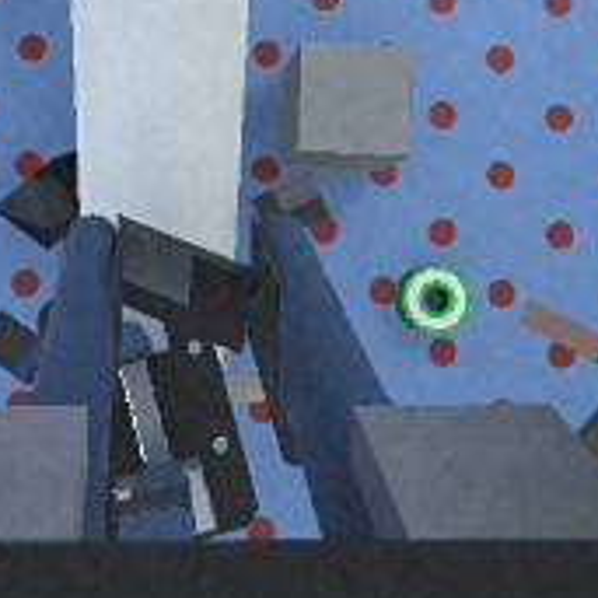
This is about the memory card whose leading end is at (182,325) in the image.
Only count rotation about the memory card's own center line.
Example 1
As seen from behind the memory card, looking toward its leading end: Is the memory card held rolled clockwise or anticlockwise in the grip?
Clockwise
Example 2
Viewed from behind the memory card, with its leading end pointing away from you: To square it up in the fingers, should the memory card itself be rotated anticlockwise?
Yes
